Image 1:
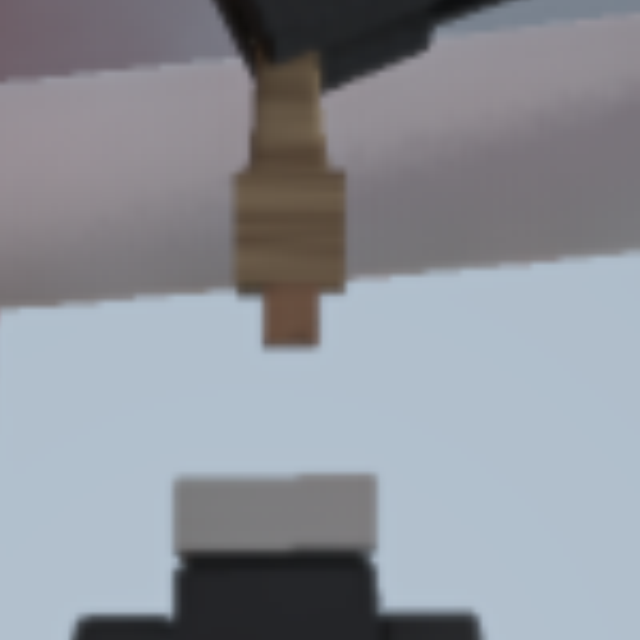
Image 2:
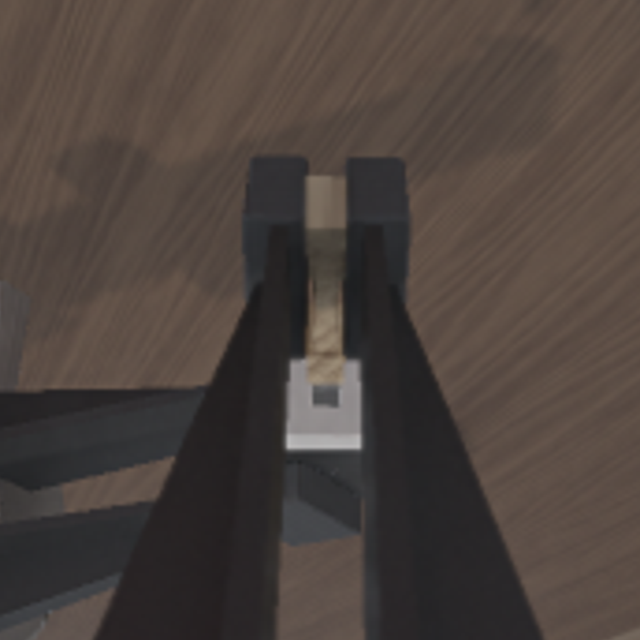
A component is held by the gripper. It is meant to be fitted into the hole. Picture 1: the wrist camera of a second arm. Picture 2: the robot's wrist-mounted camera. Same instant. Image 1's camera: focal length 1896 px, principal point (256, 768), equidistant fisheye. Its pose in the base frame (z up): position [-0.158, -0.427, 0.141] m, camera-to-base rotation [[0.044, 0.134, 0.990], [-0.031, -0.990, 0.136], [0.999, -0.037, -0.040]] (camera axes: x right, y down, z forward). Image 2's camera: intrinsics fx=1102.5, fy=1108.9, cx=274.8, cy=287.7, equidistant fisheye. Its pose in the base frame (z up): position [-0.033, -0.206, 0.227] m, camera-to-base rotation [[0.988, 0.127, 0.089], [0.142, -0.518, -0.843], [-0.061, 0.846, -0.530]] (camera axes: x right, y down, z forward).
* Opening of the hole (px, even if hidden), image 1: (274, 486)
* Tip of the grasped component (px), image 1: (291, 345)
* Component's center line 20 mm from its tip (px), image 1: (287, 121)
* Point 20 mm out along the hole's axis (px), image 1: (270, 255)
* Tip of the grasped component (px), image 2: (325, 371)
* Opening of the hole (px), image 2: (326, 393)
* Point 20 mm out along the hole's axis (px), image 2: (326, 341)
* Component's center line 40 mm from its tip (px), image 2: (326, 242)
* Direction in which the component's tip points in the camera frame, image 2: [0.04, 0.51, 0.86]
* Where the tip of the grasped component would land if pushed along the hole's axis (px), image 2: (325, 401)
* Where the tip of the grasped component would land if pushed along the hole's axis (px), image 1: (293, 485)
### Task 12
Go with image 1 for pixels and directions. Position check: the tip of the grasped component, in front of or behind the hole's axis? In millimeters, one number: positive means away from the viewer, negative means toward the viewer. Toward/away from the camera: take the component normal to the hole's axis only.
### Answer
-0.1
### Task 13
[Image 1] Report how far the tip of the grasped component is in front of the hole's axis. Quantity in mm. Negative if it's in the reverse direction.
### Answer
0.1
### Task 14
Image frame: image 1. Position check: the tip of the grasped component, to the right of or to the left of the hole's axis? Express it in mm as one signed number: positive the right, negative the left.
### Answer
1.6
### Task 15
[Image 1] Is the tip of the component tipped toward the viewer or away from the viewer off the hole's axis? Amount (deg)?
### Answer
0°
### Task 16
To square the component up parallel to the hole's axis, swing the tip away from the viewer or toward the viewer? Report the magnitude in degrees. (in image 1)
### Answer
0°
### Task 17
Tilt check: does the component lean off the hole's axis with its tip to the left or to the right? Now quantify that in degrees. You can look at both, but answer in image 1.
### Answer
0°
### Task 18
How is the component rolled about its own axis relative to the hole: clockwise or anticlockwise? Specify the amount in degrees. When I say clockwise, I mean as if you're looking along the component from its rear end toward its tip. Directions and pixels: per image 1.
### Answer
Hard to tell from this view: probably between 9° clockwise and 25° anticlockwise. A closer look or another angle would help.
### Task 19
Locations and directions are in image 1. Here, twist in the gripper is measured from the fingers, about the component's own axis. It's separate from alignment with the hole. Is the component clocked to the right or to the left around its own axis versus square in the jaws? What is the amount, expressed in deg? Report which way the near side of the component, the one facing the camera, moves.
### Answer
Hard to tell from this view: probably between 10° left and 24° right. A closer look or another angle would help.
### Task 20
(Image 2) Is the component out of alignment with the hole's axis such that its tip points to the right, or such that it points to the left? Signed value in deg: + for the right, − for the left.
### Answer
0
